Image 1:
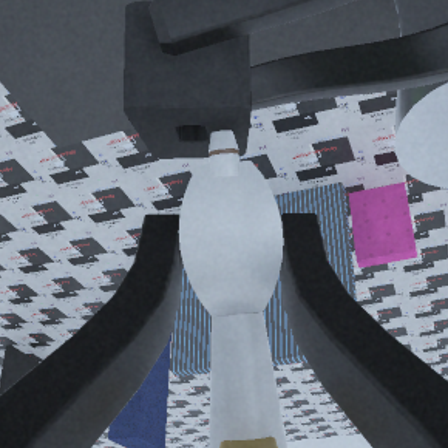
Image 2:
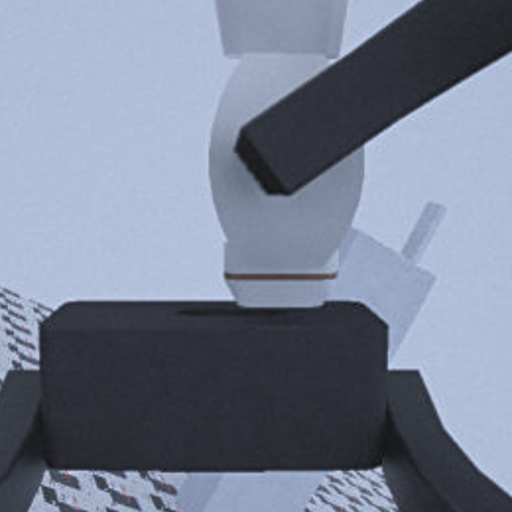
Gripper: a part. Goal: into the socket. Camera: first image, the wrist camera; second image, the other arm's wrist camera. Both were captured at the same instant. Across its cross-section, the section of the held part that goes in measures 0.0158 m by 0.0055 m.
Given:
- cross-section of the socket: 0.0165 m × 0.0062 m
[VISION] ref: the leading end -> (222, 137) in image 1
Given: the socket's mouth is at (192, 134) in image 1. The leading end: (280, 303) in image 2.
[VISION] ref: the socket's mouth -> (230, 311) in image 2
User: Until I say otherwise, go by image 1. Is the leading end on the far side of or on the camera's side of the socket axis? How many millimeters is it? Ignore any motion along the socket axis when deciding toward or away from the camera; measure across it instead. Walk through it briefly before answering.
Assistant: Image 1: leading end at (222, 137), socket at (192, 134)
Image 2: leading end at (280, 303), socket at (230, 311)
Let g be the gap along the axis, d the offset away from image 1's camera, and s the offset to the right in image 1
s ≈ 6.0 mm
In image 1 it looks 0.6 mm out along the axis: 0.98 g + 0.22 d - 0.01 s = 0.6
In image 2 it looks 6.9 mm across the axis (right is positive): -1.0 d - 0.01 s = 6.9
Solving: g = 2.2 mm, d = -7.0 mm
Answer: 7.0 mm to the camera's side

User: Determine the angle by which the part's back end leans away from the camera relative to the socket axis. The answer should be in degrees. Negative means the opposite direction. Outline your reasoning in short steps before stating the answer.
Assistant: If it were straight, the part would be seen about 78° from end-on
It's seen about 78° from end-on
Its back end leans 78 - 78 = 0°
Answer: 0

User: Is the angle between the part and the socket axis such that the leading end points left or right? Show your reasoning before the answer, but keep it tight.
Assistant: Leading end at (222, 137)
50 mm back along its center line: (243, 392)
If it were straight, that would be at (227, 393)
The difference has a component of 16.0 px right
At about 5.19 px/mm, that's 16.0 / 5.19 = 3.1 mm
Its back end leans asin(3.1 / 50) = 4° that way, so its leading end points left
Answer: left
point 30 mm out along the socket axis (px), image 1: (194, 280)
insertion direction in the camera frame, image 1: [-0.02, -0.99, 0.14]
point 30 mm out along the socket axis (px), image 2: (231, 107)
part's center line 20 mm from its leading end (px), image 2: (281, 160)
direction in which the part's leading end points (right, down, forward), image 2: [0.01, 0.97, 0.24]
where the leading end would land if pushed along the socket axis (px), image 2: (279, 319)
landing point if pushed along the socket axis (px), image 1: (222, 126)

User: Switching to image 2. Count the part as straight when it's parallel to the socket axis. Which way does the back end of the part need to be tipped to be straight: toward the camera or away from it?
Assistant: The back end needs to be tipped away from the camera.

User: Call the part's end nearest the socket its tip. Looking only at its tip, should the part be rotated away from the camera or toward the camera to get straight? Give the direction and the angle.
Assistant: Toward the camera, 4°
